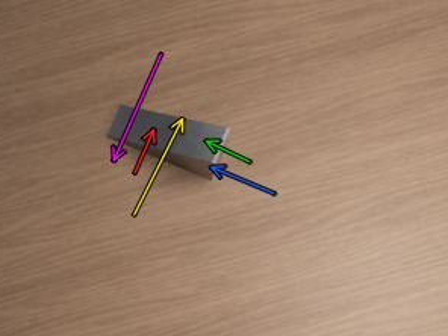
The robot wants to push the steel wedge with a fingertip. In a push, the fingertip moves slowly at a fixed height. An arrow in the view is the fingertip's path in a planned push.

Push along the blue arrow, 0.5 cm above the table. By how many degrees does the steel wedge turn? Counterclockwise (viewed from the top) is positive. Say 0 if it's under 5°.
0
